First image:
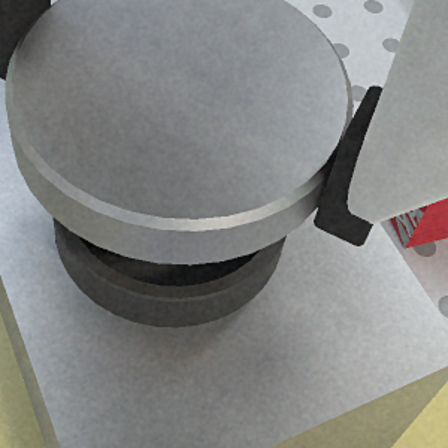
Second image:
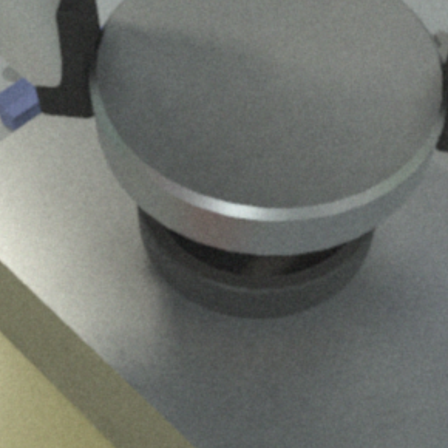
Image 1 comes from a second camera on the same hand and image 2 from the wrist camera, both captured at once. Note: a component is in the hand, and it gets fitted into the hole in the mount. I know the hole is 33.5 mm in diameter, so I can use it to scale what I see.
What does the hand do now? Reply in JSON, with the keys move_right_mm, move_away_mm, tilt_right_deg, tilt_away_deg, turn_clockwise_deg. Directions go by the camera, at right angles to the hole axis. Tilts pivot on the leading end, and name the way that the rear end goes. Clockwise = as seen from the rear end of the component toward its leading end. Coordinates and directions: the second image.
{"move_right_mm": -0.2, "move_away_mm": -0.1, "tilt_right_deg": 0, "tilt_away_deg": 0, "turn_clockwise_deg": 0}
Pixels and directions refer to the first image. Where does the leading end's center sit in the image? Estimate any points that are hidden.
(172, 191)
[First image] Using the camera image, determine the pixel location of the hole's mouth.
(173, 192)
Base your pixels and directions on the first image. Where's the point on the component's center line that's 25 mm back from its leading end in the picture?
(182, 85)
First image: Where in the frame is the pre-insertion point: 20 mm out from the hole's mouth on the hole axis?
(181, 110)
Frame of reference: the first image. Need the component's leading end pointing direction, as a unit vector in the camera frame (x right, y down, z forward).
[-0.10, 0.60, 0.80]
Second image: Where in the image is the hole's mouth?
(261, 179)
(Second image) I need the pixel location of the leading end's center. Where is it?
(262, 178)
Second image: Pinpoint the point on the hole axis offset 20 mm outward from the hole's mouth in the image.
(268, 96)
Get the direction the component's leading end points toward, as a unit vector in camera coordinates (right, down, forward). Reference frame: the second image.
[-0.10, 0.60, 0.79]
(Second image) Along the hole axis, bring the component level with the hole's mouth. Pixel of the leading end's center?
(262, 179)
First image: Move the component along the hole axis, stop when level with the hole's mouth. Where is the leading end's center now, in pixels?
(172, 191)
